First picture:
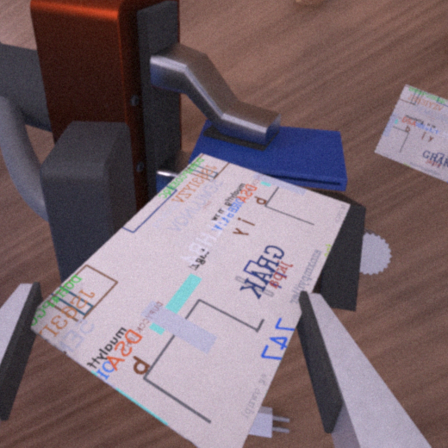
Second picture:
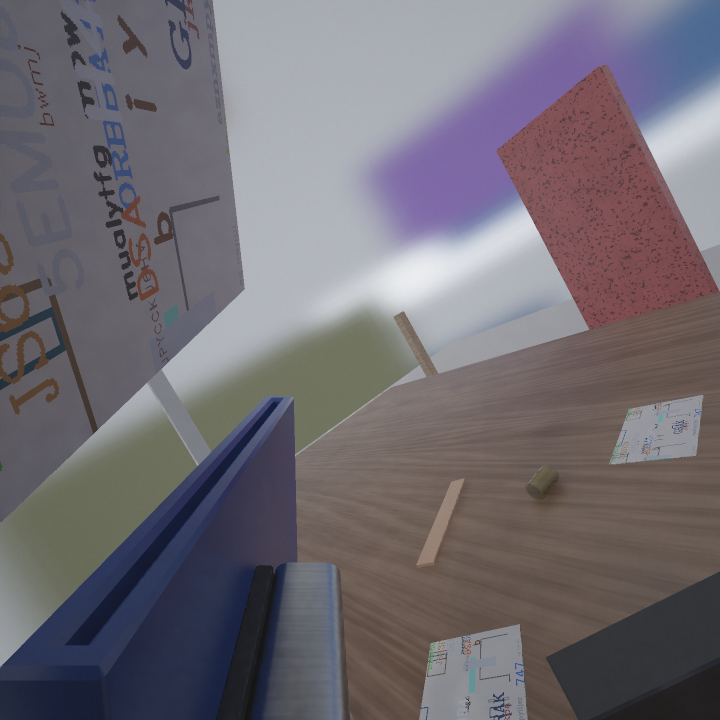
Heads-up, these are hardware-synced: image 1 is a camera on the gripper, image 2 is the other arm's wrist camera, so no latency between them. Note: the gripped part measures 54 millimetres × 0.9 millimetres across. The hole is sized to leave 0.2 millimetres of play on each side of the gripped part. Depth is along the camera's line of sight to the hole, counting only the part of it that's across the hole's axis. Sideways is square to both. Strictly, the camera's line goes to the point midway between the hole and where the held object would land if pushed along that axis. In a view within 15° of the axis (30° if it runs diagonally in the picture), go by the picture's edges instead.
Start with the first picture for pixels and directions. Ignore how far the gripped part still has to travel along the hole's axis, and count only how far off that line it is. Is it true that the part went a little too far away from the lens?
No
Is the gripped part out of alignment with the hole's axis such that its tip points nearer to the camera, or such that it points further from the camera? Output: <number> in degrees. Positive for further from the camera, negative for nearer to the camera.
-1
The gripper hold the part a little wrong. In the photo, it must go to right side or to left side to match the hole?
Left side
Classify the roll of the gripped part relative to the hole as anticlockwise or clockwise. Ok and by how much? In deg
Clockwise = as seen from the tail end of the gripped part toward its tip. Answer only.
3° clockwise
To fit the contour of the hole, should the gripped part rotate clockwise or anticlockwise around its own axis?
anticlockwise
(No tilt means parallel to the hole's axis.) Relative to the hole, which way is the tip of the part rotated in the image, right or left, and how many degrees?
Right, 18 degrees
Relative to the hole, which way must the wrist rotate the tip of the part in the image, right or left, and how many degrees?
Left, 18 degrees
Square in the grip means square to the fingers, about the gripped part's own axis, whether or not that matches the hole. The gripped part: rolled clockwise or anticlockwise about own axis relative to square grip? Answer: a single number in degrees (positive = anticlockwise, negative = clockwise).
1
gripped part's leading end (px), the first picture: (269, 177)
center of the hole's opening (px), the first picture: (264, 176)
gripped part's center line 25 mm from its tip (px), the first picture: (239, 218)
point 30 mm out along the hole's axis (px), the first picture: (257, 227)
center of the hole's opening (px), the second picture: (231, 452)
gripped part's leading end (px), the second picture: (173, 355)
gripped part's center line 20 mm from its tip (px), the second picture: (136, 170)
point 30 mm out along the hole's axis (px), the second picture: (219, 183)
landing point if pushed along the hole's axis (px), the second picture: (179, 445)
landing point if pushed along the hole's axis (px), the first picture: (271, 160)
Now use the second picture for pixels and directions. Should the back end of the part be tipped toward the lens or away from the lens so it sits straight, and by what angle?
Away from the lens, 17°
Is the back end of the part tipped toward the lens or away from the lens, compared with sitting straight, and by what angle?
Toward the lens, 17°
